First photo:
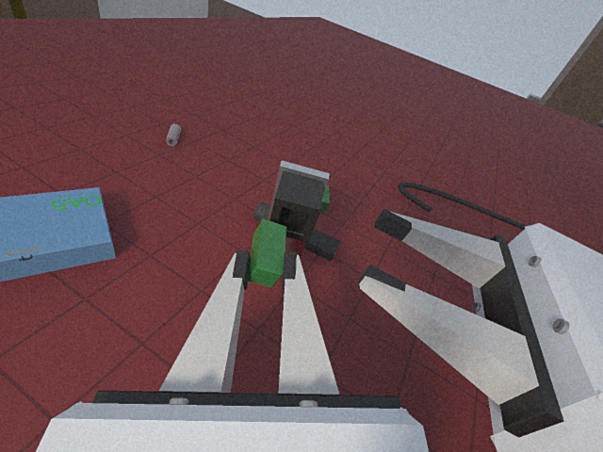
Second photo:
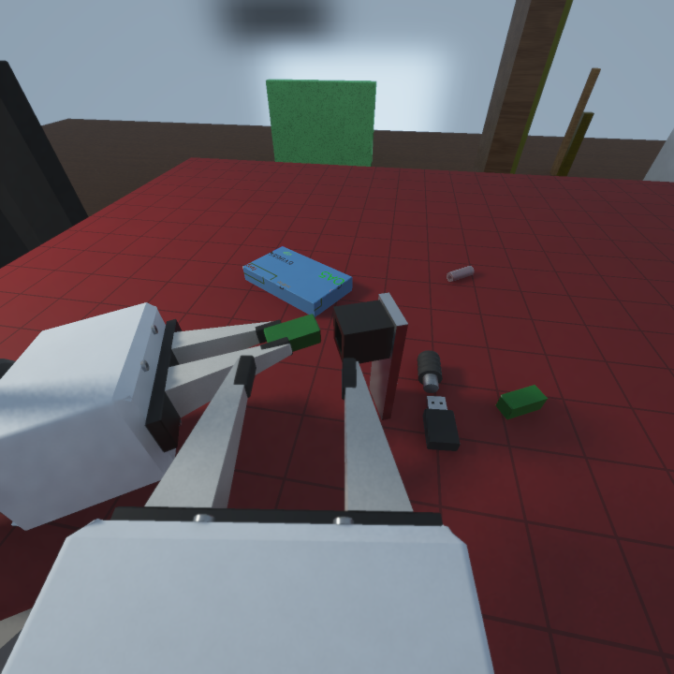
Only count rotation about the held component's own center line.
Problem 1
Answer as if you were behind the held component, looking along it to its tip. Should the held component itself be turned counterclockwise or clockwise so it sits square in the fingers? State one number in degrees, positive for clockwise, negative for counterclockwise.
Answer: -25
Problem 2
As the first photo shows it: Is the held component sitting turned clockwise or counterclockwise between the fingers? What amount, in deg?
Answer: 25° clockwise
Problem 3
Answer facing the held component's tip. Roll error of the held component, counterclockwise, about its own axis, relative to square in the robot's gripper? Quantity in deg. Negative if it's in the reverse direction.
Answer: 25
